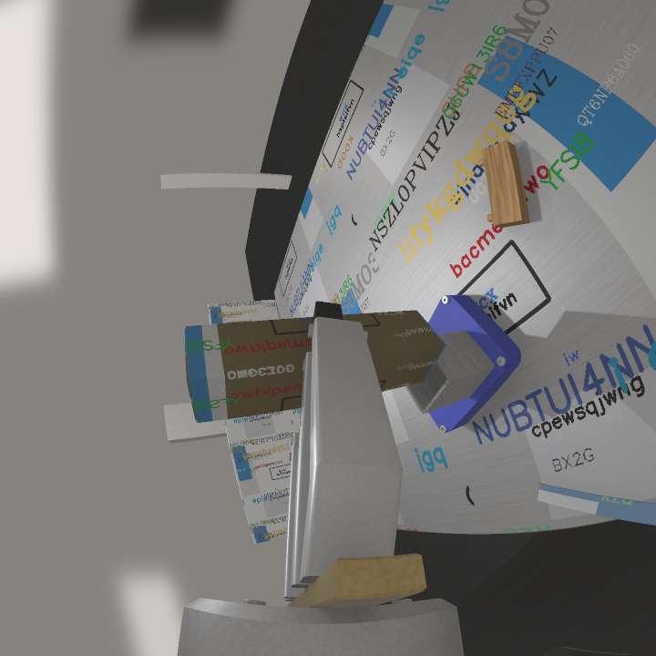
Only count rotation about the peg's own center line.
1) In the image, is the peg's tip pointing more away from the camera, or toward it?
away
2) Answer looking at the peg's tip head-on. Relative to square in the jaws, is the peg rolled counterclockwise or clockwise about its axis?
counterclockwise
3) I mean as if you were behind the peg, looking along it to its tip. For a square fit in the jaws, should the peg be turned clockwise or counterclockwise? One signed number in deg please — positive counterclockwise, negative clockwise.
6.6
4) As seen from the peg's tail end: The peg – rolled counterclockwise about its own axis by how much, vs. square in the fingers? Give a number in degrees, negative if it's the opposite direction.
-6.6
